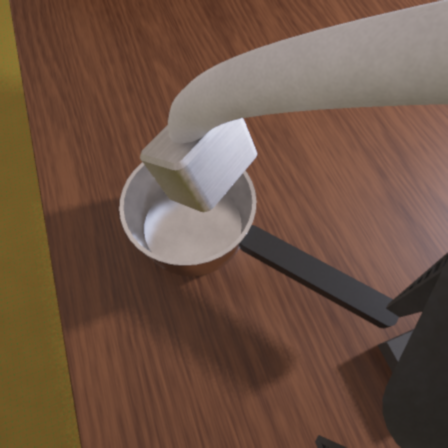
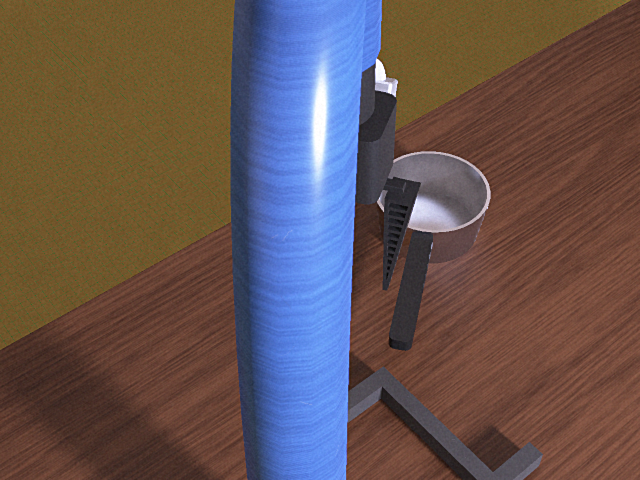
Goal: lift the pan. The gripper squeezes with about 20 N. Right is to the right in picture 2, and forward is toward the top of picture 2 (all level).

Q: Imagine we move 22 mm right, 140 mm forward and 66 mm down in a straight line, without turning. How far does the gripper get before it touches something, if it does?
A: About 129 mm
